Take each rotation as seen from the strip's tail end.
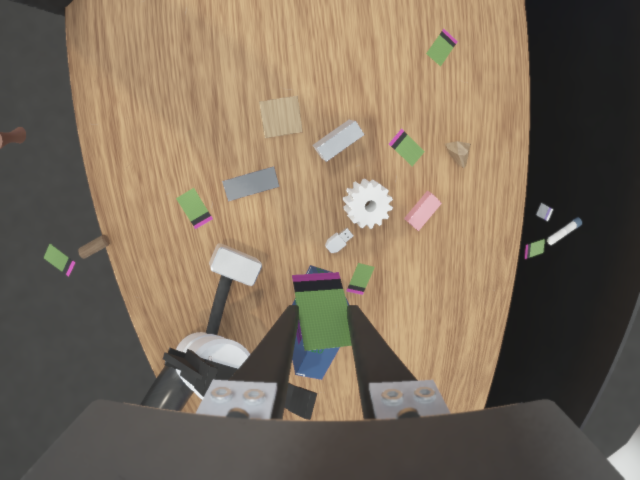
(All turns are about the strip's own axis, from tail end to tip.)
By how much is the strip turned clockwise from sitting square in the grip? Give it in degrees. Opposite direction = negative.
+7.6
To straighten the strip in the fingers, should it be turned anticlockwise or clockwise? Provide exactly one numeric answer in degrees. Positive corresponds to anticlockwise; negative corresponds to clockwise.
+7.6
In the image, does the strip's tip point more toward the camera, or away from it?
Away
